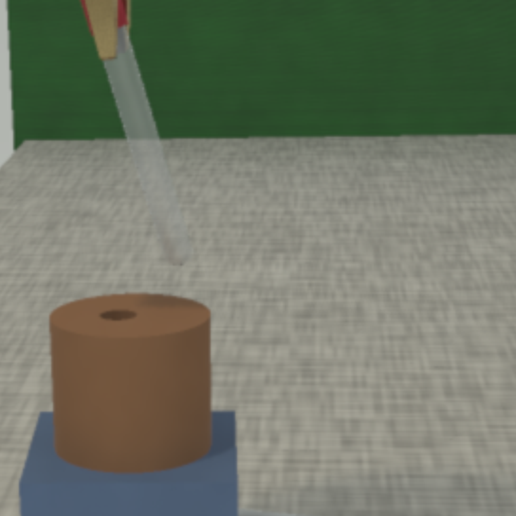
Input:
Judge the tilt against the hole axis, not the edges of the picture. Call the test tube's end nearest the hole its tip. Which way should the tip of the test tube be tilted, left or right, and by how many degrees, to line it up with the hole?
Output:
Left, 16 degrees
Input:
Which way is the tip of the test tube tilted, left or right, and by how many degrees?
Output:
Right, 16 degrees
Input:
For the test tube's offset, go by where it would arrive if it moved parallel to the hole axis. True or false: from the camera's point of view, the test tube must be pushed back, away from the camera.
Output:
False
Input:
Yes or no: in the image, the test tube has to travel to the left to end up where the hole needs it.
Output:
Yes
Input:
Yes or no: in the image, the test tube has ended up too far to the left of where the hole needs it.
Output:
No
